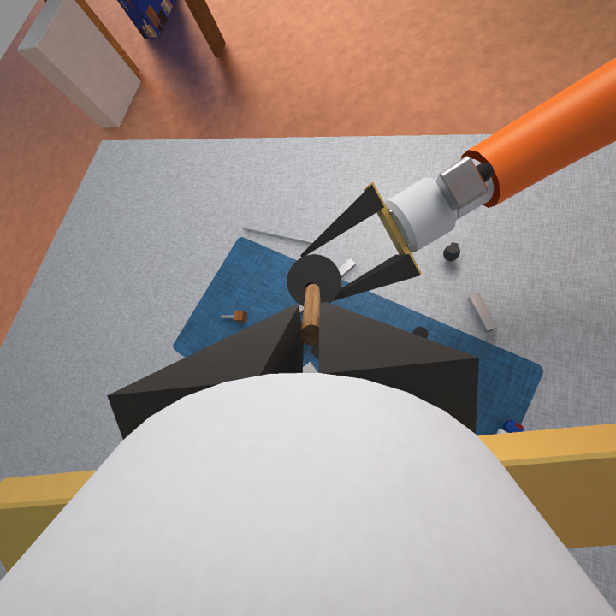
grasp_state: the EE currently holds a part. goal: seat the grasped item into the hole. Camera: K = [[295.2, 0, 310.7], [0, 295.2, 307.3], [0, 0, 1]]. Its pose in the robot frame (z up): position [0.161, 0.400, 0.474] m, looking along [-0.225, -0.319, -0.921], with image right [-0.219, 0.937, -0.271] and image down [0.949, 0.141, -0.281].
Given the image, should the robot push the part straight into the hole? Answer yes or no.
No. Tilt the part's back end 2° right and 8° up in the image, pivoting on its leading end. Move the part 0.5 mm right and 4.4 mm down in the image. Then push it straight in.
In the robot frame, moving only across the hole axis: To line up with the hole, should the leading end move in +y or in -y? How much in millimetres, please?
+y, 0.9 mm
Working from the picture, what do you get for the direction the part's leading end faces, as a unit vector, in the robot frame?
[-0.49, -0.34, -0.80]
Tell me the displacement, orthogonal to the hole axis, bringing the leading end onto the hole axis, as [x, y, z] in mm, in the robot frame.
[3.8, 0.9, -2.0]
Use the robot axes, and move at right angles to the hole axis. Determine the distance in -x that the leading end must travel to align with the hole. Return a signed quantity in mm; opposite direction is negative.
-3.8
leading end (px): (312, 290)
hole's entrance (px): (310, 288)
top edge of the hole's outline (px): (310, 282)
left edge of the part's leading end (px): (305, 290)
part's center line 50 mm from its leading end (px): (312, 313)
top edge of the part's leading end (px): (312, 283)
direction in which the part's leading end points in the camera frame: [0.01, -0.29, 0.96]
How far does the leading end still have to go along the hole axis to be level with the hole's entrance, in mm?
Unclear when looking along the axis: about 60 to 87 mm. A side view would help.
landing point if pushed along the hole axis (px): (310, 283)
